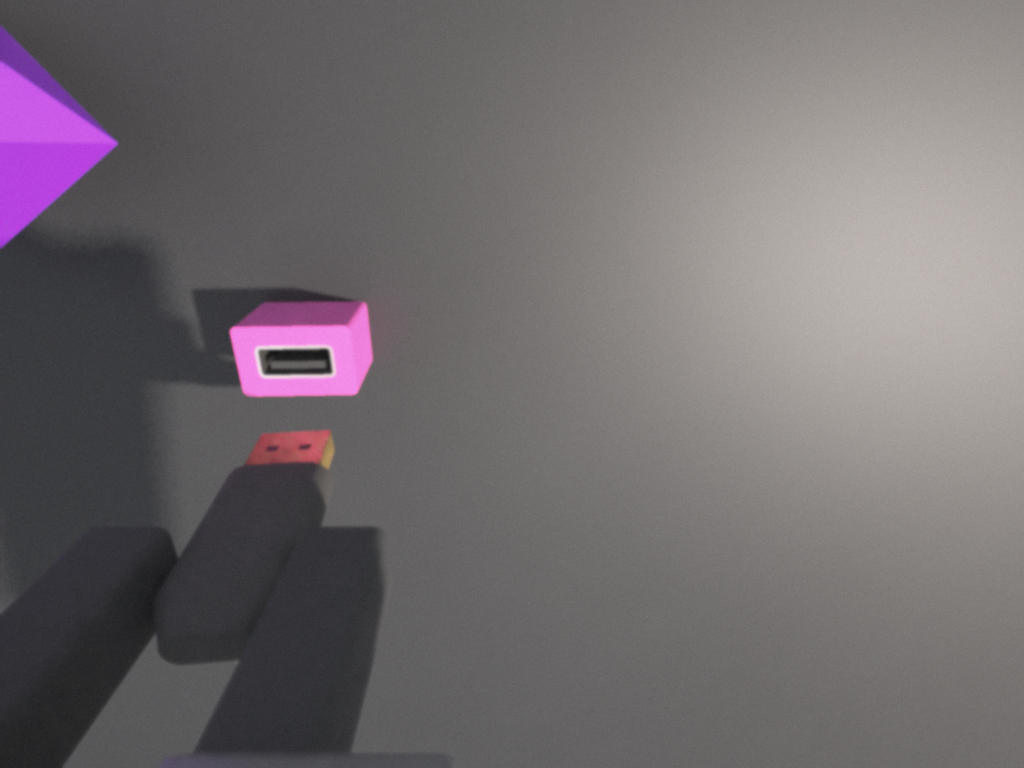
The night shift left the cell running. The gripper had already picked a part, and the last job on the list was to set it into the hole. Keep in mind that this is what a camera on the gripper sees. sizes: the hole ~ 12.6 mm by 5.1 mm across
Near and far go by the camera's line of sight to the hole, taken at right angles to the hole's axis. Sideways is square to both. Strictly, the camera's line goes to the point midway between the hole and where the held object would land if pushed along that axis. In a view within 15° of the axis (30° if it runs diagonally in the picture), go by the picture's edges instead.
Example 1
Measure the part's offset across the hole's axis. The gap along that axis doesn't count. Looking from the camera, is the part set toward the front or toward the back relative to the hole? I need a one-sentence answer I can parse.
It is set toward the back.
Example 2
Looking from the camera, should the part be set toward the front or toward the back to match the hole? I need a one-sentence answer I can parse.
It should be set toward the front.
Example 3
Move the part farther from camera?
No
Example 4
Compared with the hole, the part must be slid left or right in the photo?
Left
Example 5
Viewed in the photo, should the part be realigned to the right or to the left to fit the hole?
Left
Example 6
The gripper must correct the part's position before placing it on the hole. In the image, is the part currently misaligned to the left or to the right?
To the right
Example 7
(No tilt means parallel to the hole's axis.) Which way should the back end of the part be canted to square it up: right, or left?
It should be canted left.
